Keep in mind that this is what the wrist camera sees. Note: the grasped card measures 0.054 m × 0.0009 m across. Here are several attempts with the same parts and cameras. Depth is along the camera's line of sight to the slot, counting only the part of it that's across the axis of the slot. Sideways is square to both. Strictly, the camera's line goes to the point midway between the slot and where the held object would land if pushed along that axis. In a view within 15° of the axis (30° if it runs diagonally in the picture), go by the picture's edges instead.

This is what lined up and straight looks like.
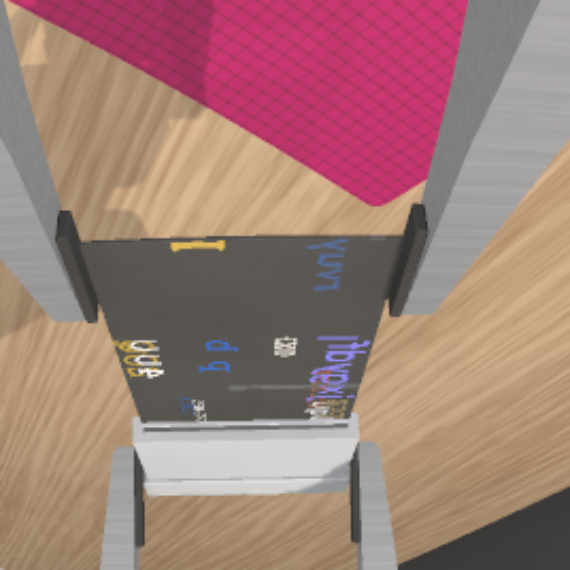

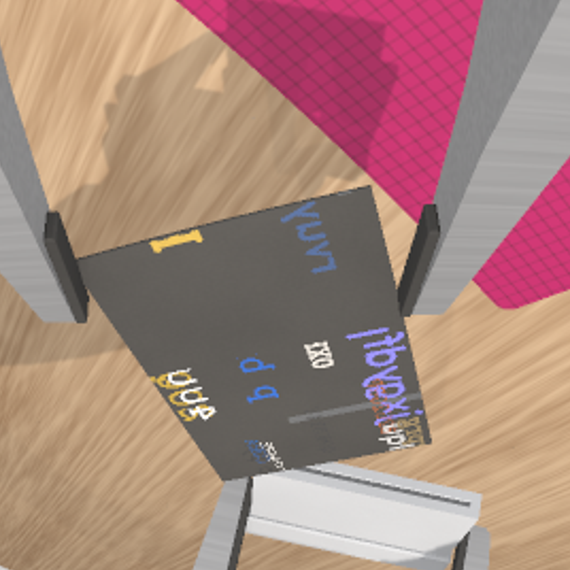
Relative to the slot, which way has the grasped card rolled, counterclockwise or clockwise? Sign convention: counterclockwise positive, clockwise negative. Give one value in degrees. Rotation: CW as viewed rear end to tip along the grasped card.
16

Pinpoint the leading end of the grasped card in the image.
[325, 462]

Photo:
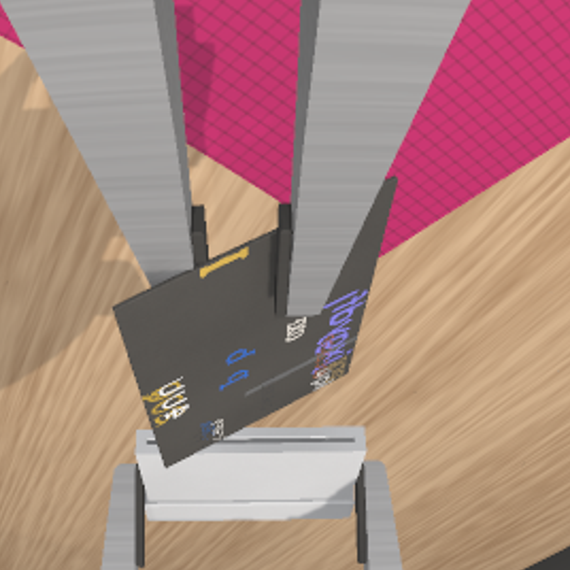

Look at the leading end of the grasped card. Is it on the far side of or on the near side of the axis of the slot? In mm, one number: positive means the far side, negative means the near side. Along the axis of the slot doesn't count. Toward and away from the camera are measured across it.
4.3

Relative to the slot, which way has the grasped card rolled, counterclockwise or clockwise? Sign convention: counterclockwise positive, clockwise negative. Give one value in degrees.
28

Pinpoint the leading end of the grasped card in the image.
[258, 419]

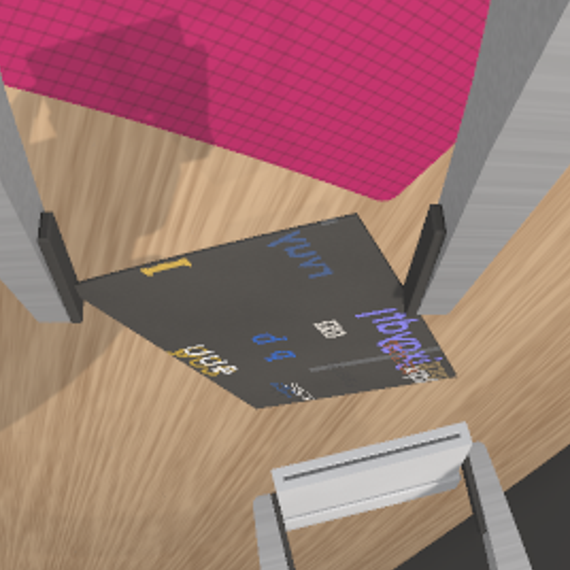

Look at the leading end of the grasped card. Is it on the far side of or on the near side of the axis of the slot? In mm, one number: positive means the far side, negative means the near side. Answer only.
5.4

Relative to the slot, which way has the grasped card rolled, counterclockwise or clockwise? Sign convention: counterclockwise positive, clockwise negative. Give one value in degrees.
-11

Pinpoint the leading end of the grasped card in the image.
[353, 392]

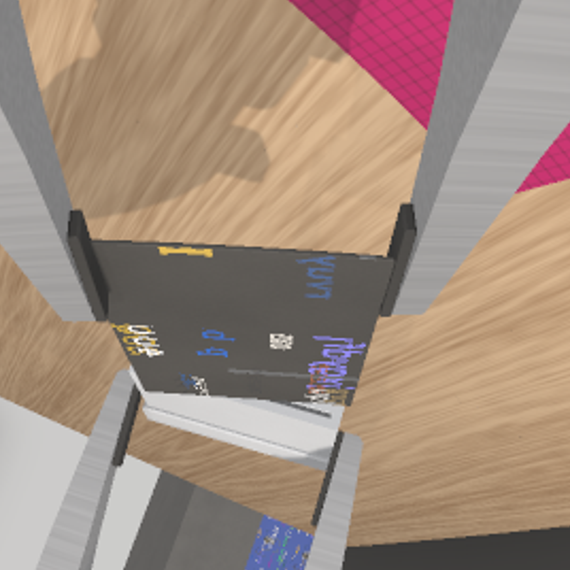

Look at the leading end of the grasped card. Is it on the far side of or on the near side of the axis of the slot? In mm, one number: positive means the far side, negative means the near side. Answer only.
-5.9

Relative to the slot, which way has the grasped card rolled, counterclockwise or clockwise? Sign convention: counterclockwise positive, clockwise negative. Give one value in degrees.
12

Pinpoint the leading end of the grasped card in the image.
[247, 397]

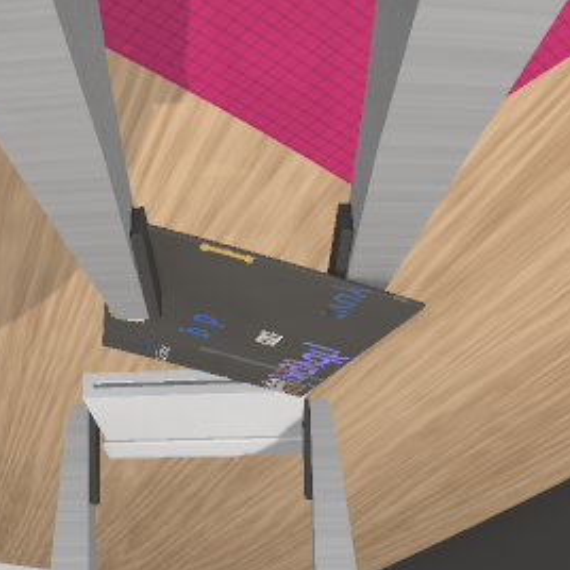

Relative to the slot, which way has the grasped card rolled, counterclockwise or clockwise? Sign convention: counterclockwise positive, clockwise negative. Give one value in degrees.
-13

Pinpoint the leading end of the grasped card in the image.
[202, 370]

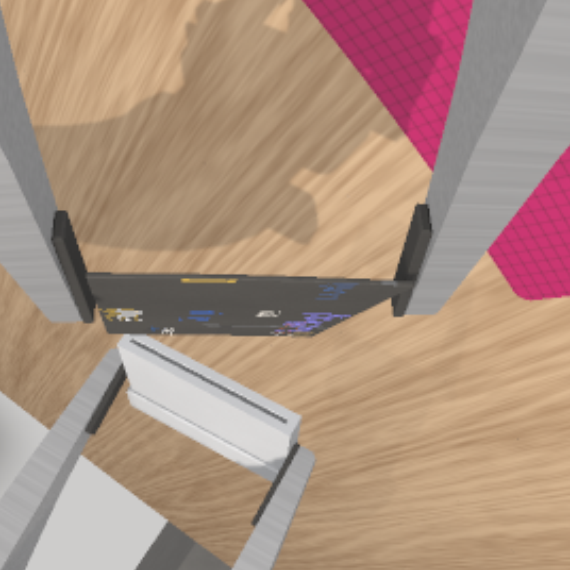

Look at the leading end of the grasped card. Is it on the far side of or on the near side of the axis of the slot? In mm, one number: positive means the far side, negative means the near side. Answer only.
-0.8

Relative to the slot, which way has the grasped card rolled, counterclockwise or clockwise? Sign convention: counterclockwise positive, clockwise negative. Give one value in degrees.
31

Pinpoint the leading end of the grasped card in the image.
[210, 333]

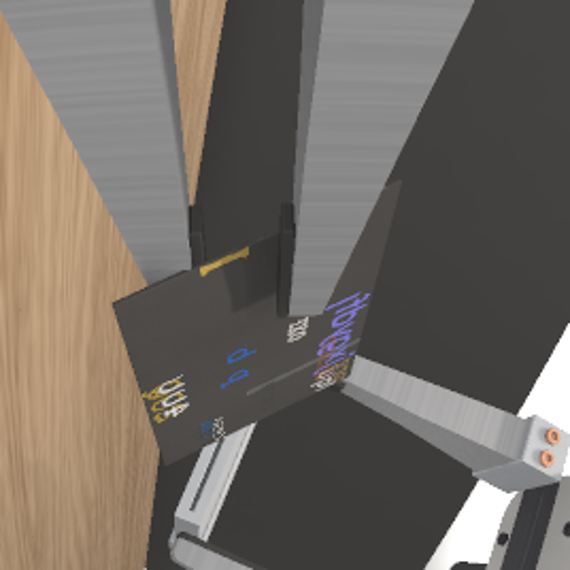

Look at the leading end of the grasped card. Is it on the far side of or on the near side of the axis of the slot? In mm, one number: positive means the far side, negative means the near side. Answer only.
-0.9

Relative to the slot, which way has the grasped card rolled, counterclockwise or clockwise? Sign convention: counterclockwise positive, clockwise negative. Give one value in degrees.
-41

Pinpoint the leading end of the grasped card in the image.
[258, 419]
